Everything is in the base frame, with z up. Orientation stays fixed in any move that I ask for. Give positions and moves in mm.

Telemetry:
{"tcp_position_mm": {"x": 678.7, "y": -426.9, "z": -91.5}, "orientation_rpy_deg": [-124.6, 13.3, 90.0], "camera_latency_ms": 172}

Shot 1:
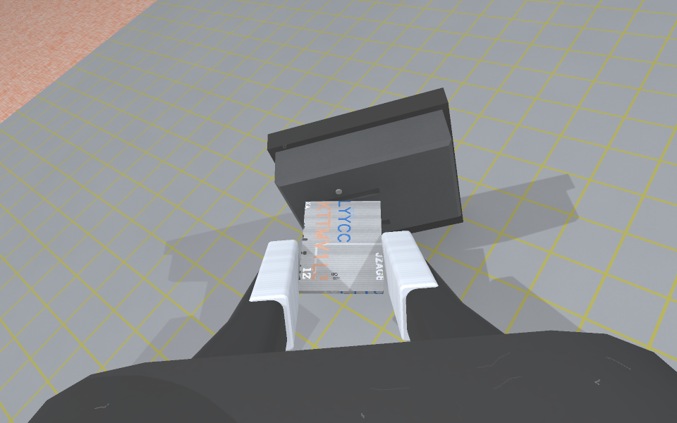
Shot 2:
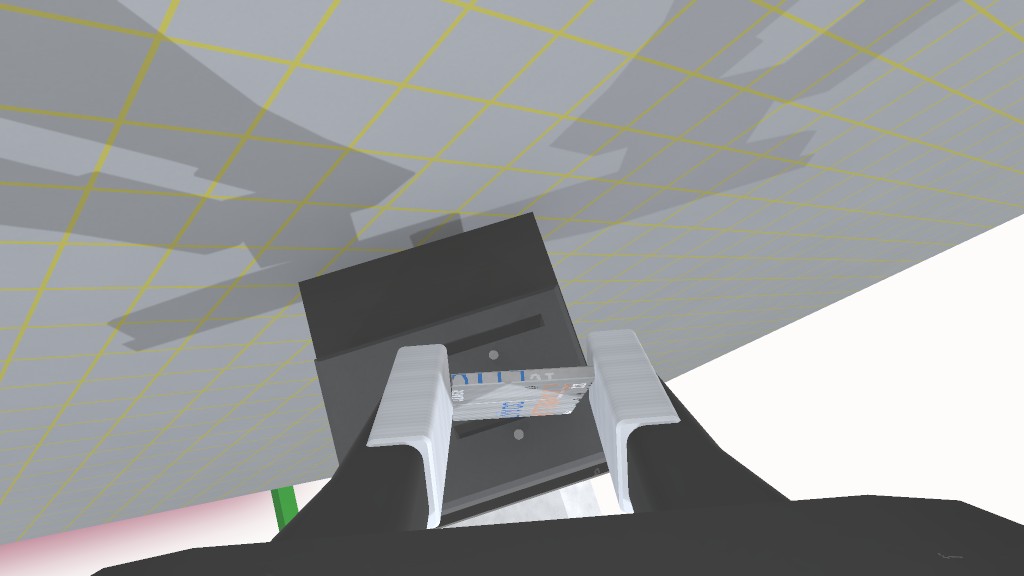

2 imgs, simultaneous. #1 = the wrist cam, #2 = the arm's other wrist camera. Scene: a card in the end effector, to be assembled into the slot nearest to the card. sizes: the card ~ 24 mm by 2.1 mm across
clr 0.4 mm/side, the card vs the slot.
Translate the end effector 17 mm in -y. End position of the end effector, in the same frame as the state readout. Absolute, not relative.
{"x": 678.7, "y": -443.9, "z": -91.5}
